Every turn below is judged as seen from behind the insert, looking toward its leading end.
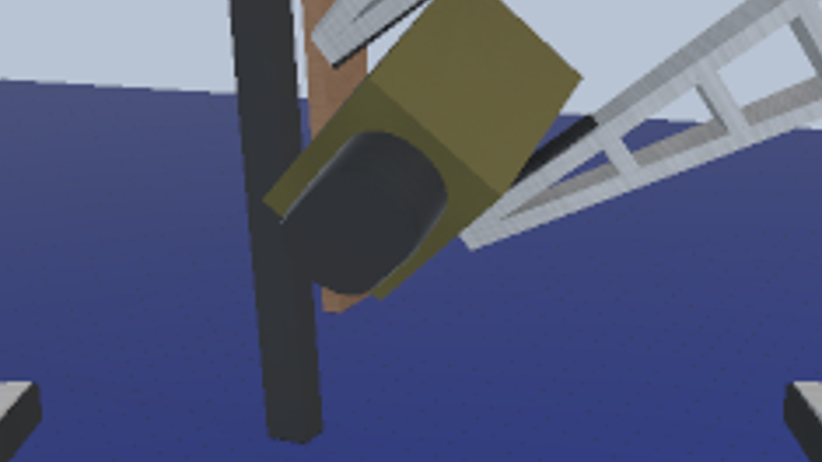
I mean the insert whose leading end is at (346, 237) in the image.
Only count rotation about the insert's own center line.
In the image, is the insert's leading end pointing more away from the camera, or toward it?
Toward
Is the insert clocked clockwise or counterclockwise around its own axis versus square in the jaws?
Clockwise
